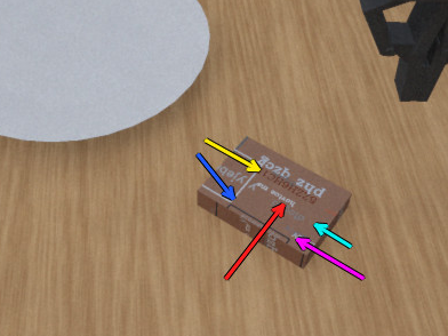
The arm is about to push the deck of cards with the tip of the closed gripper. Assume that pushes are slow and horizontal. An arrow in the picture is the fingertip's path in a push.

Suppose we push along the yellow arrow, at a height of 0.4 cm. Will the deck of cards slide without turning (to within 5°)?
No.
